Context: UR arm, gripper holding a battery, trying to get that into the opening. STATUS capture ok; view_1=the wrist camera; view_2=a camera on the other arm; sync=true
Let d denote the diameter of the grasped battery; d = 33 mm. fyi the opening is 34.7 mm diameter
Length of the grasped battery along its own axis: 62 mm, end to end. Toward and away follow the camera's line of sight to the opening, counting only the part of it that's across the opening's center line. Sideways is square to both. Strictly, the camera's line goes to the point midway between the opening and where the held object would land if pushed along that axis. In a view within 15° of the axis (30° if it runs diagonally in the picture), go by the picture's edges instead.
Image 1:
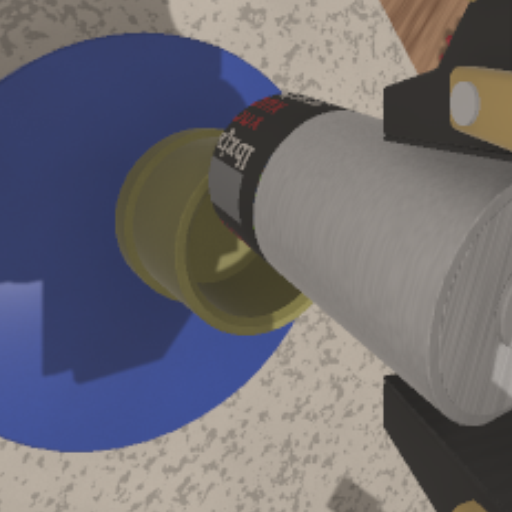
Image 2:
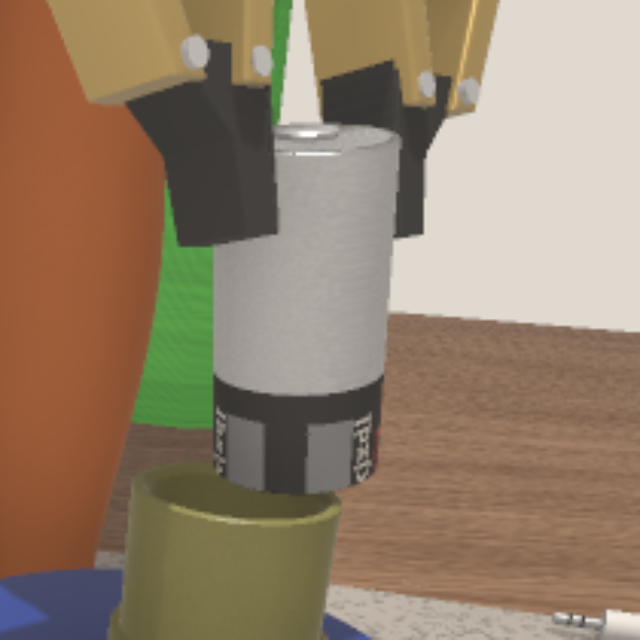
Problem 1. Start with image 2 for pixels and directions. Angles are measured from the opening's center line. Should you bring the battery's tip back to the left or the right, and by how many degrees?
The left, 6°

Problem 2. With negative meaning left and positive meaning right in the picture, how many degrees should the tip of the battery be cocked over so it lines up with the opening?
-6°

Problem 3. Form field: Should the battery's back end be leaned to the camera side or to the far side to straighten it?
The back end should be leaned 8° to the far side.

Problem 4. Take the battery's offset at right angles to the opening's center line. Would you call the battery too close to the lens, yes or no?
No

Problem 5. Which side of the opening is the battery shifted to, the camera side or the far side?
The far side, 11.7 mm.
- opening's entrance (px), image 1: [268, 238]
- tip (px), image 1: [280, 168]
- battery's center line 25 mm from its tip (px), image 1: [350, 206]
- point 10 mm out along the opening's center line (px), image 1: [292, 249]
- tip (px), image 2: [294, 464]
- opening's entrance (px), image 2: [236, 490]
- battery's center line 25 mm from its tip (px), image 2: [299, 340]
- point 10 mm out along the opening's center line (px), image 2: [243, 439]
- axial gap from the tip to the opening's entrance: 3.6 mm
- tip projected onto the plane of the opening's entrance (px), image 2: [292, 481]
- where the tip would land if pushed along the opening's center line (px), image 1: [272, 166]
